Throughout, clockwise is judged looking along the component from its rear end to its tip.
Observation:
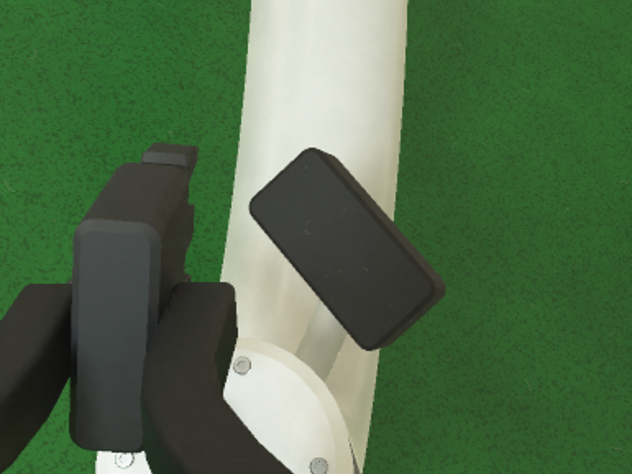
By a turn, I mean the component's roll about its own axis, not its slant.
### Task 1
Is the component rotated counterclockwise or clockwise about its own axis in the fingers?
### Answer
clockwise
